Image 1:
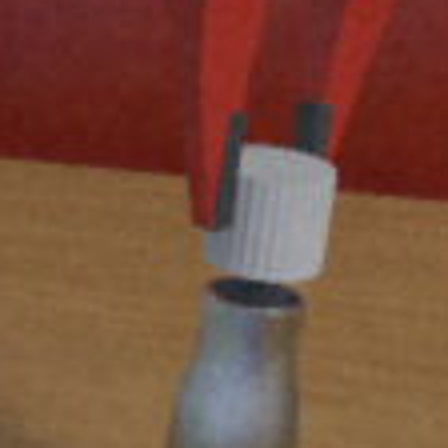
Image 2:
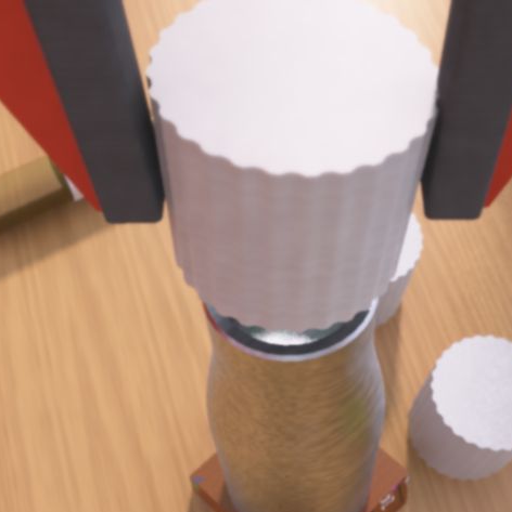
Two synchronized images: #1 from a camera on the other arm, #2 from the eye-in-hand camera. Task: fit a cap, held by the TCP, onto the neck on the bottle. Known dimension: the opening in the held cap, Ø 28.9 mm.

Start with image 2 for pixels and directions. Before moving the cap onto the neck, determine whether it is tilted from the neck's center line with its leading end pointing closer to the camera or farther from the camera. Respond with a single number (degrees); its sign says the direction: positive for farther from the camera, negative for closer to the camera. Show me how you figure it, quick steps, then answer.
Leading end at (287, 240)
20 mm back along its center line: (293, 124)
If it were straight, that would be at (282, 127)
The difference has a component of 3.0 px farther from the camera
At about 5.8 px/mm, that's 3.0 / 5.8 = 0.5 mm
Its rear end leans asin(0.5 / 20) = 1° that way, so its leading end points closer to the camera
Final answer: -1
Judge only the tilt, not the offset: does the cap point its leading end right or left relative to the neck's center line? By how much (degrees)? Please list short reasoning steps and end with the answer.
Leading end at (287, 240)
20 mm back along its center line: (293, 124)
If it were straight, that would be at (282, 127)
The difference has a component of 11.5 px right
At about 8.29 px/mm, that's 11.5 / 8.29 = 1.4 mm
Its rear end leans asin(1.4 / 20) = 4° that way, so its leading end points left
Final answer: 4° left
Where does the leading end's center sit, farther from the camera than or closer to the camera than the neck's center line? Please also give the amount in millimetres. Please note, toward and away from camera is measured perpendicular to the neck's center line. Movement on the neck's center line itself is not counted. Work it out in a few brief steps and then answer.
Image 2: leading end at (287, 240), neck at (289, 282)
Image 1: leading end at (261, 258), neck at (256, 292)
Let g be the gap along the axis, d the offset away from image 2's camera, and s the offset to the right in image 2
s ≈ 0.0 mm
In image 2 it looks 6.1 mm out along the axis: 0.62 g + 0.79 d = 6.1
In image 1 it looks 9.3 mm out along the axis: 0.95 g - 0.16 d - 0.27 s = 9.3
Solving: g = 9.8 mm, d = 0.0 mm
Final answer: 0.0 mm
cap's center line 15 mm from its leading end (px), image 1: (268, 206)
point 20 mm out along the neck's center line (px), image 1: (267, 223)
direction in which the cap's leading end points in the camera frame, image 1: [-0.12, 0.94, 0.33]
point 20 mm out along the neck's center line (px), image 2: (285, 188)
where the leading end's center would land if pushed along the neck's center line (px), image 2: (289, 282)
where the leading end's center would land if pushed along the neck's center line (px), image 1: (256, 292)
